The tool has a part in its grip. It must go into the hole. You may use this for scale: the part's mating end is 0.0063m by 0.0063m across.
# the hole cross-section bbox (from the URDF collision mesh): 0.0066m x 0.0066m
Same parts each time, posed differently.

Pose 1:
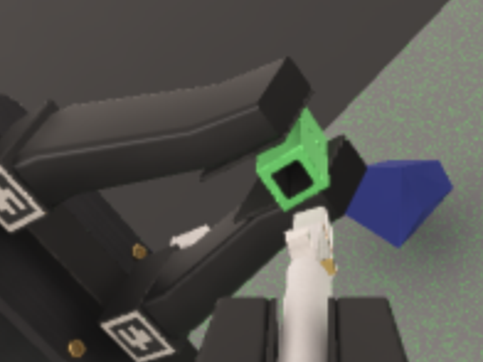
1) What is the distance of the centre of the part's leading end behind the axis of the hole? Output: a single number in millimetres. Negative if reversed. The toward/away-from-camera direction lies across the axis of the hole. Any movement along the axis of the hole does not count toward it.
6.8
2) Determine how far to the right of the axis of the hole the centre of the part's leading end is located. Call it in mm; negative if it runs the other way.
3.9
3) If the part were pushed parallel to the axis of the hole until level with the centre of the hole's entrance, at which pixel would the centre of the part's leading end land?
(313, 210)

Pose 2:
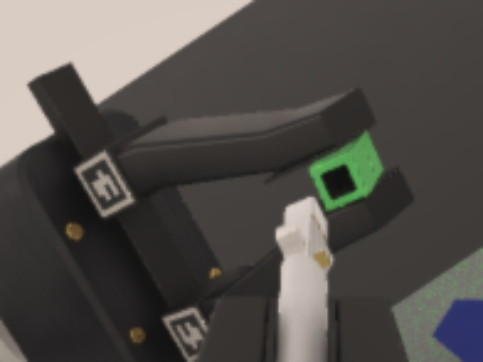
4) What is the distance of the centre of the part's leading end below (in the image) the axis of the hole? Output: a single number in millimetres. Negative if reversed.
-1.4
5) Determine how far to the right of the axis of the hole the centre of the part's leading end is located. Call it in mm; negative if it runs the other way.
-1.1
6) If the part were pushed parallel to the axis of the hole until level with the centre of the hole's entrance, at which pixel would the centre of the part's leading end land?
(333, 175)

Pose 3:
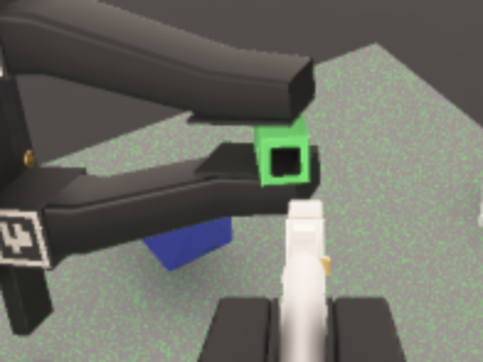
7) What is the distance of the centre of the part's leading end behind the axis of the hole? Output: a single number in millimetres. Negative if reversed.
2.3
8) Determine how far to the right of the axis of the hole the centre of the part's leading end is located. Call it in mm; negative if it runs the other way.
1.3
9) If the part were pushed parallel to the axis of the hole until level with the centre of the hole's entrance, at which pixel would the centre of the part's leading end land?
(294, 170)
